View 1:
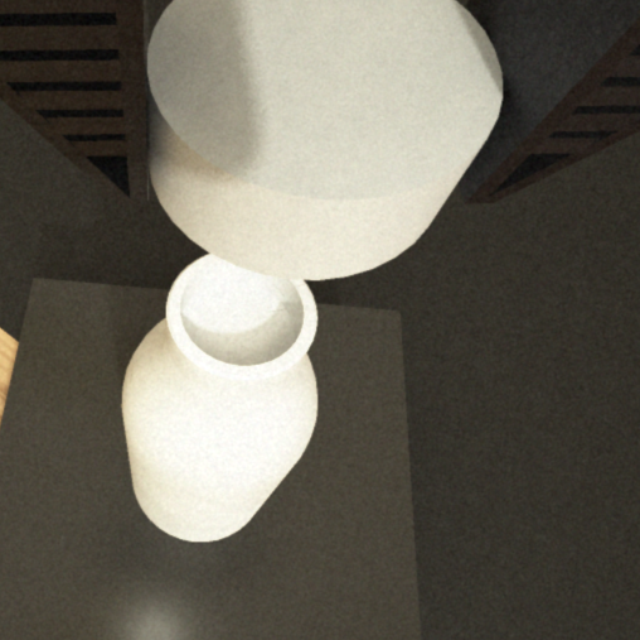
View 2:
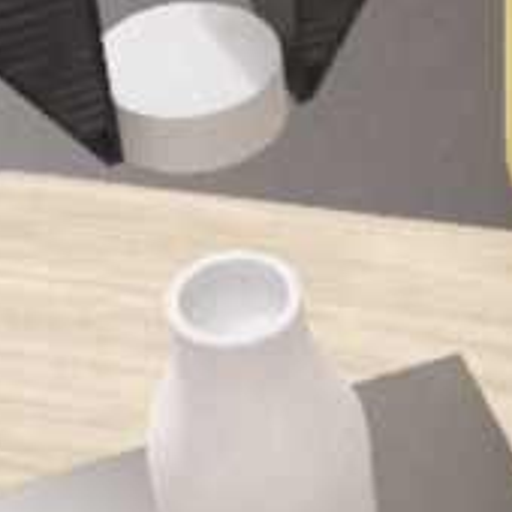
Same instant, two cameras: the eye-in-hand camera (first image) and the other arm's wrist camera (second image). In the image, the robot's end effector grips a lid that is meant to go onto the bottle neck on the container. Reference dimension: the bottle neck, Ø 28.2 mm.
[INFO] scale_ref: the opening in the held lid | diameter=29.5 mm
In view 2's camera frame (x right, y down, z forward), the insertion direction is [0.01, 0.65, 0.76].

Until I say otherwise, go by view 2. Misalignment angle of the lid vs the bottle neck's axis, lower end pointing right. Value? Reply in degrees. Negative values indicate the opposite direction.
0

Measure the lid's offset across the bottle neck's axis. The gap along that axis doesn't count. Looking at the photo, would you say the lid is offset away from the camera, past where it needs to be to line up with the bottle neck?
Yes

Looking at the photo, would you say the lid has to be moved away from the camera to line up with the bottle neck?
No

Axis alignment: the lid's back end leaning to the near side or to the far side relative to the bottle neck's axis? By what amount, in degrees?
0°
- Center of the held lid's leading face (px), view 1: (293, 157)
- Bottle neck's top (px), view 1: (241, 309)
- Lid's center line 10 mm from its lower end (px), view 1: (314, 85)
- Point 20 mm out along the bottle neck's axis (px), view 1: (258, 245)
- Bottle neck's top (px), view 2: (233, 296)
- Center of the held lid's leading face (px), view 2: (195, 114)
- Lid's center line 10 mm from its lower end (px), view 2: (188, 70)
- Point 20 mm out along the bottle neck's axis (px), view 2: (221, 222)
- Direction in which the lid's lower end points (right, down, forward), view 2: [0.01, 0.65, 0.76]
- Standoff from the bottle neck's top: 43 mm
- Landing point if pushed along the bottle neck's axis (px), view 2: (225, 283)
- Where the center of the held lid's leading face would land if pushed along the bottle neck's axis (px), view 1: (243, 330)
